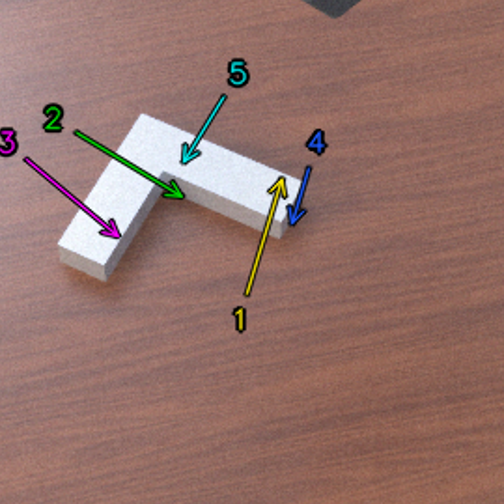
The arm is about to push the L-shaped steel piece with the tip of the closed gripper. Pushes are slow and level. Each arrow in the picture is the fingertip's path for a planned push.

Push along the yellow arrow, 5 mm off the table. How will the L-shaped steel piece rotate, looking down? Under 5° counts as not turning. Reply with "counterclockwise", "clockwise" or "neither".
counterclockwise
